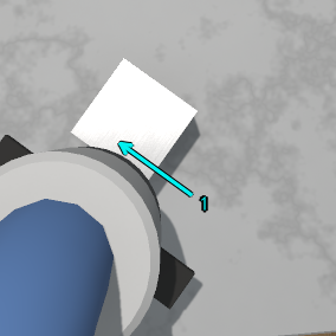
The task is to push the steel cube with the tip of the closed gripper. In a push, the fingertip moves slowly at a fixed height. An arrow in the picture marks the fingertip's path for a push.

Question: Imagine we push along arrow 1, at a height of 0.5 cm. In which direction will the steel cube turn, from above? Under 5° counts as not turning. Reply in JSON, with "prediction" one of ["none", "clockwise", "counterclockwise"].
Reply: {"prediction": "clockwise"}
